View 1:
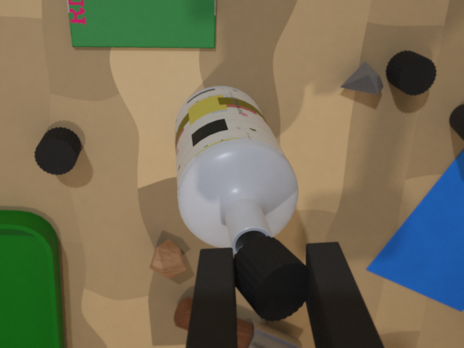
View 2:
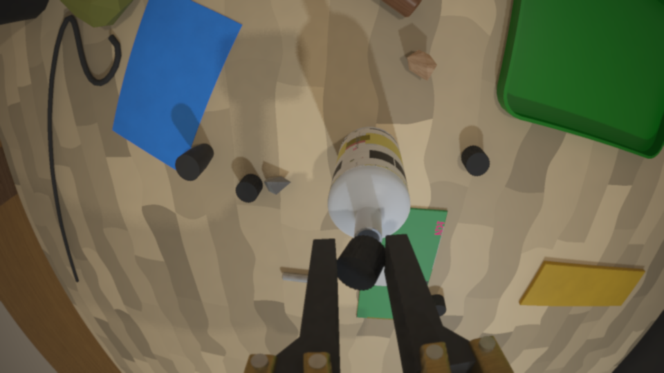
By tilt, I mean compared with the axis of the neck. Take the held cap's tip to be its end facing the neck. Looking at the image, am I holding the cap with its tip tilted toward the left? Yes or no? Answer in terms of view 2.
No
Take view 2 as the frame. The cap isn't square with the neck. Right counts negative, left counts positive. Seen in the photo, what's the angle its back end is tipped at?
19°
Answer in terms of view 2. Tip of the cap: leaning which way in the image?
Right
